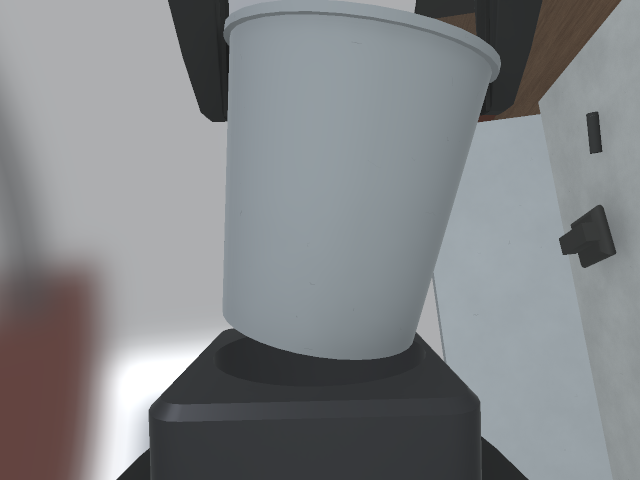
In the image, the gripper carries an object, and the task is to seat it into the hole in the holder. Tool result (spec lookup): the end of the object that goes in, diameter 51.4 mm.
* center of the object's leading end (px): (318, 318)
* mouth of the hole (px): (319, 349)
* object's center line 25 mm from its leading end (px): (332, 228)
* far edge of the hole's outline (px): (318, 327)
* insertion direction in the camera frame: [0.03, 1.00, 0.02]
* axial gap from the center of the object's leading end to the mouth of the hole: 8.2 mm
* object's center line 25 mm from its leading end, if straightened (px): (316, 226)

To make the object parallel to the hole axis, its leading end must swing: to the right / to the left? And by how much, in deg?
10° right

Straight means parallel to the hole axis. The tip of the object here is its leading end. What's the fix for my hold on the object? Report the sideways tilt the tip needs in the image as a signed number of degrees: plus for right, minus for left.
10°

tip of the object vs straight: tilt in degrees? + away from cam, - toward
+7°

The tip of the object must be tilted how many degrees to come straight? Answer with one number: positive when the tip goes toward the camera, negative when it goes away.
+7°
